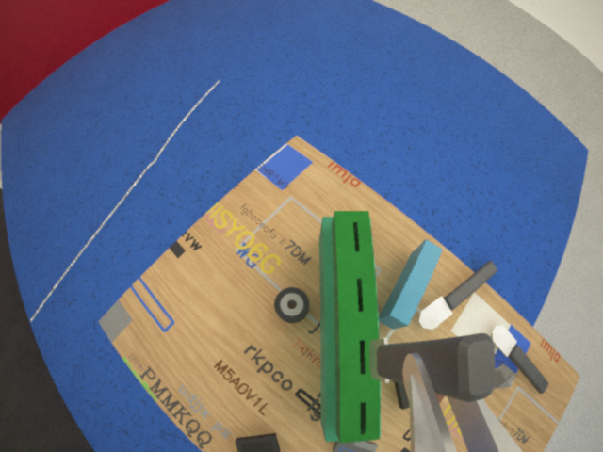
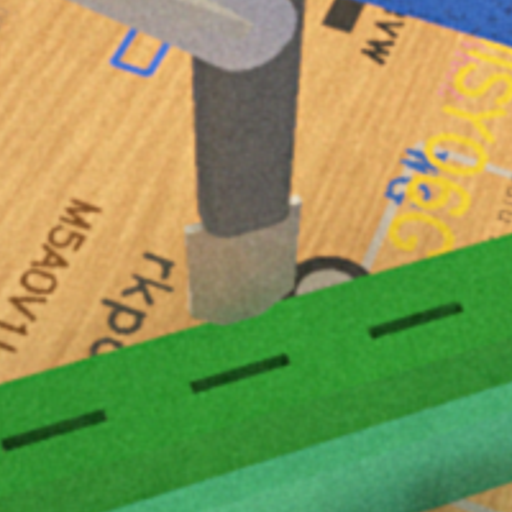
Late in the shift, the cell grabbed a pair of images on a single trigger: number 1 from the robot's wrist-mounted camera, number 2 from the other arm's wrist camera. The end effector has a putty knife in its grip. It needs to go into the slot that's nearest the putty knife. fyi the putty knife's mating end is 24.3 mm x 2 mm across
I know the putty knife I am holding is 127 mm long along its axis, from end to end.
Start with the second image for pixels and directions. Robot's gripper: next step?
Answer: It's lined up and straight, so guide it straight in.
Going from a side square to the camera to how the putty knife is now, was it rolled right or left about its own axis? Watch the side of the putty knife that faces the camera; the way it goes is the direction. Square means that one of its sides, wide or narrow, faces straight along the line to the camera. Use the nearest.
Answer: Right
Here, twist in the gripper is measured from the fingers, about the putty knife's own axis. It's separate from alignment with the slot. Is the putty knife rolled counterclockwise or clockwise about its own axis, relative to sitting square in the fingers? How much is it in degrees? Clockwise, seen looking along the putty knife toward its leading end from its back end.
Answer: 0 degrees
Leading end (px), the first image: [369, 358]
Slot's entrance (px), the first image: [362, 357]
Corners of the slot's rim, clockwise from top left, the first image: [359, 340], [364, 340], [365, 374], [360, 374]
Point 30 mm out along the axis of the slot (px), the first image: [371, 358]
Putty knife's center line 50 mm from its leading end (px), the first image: [392, 361]
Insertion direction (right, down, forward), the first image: [0.00, 0.40, 0.92]
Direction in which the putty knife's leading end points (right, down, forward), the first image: [0.00, 0.40, 0.91]
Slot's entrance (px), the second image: [240, 373]
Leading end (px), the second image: [241, 318]
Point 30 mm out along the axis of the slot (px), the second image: [241, 308]
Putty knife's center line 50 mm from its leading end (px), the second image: [244, 180]
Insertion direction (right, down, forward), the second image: [-0.02, 0.48, 0.88]
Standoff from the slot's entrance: 25.4 mm
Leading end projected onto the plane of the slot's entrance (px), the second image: [240, 372]
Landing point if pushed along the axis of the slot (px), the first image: [362, 357]
